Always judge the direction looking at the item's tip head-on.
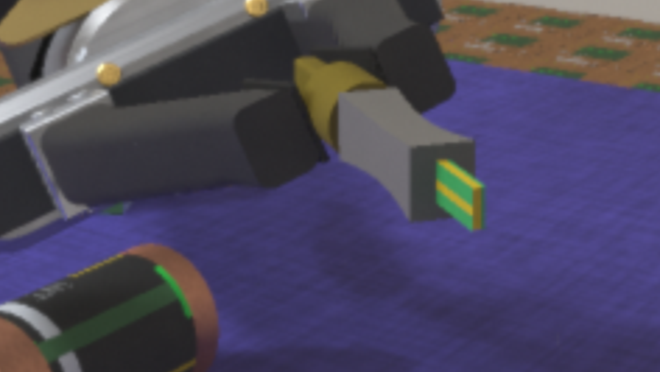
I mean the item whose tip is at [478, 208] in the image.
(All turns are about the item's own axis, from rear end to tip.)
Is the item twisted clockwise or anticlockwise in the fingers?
clockwise
